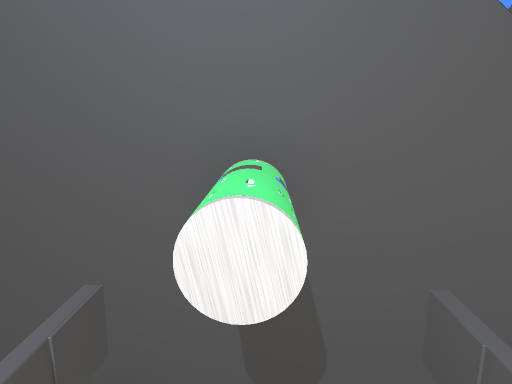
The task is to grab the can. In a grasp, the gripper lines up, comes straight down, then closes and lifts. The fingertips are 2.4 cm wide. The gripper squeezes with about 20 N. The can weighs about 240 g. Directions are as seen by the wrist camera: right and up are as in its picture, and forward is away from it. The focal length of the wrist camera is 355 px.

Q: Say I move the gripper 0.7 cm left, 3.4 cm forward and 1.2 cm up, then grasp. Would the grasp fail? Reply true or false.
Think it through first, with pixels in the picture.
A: Open fingertips: (125, 259) and (367, 263)
Their height above the table: 13.0 cm
Way in: clear.
The fingers overlap it by 0.4 cm from their tips.
Width at the pads: 5.2 cm
Once gripped, the pads press on it head-on.
Weight: about 240 g
Center of mass: (248, 217), 0.1 cm horizontally from the middle of where it's gripped
The pads can hold that.
Answer: false

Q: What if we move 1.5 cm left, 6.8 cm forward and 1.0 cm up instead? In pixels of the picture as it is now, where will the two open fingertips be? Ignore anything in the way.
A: (134, 251) and (330, 253)
